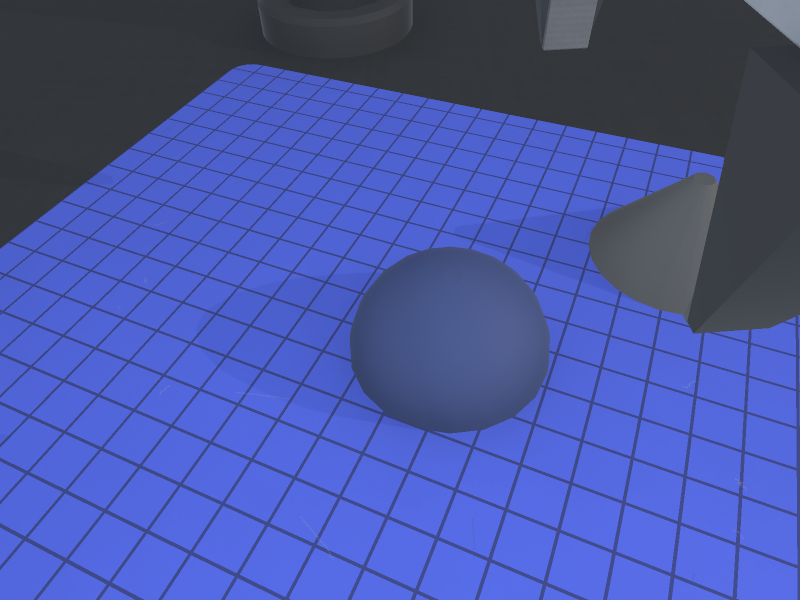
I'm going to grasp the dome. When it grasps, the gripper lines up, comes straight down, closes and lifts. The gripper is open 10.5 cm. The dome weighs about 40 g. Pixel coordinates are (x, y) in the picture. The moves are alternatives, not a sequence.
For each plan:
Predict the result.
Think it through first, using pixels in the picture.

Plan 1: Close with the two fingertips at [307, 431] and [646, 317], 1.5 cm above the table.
Way in: clear.
The fingers overlap it by 1.2 cm from their tips.
They meet a corner or a slope.
That's too steep for friction to hold.
Answer: It slips out of the fingers as they lift.

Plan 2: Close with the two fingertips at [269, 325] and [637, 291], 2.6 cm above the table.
Way in: clear.
The fingers overlap it by 0.5 cm from their tips.
They meet a corner or a slope.
That's too steep for friction to hold.
Answer: It slips out of the fingers as they lift.
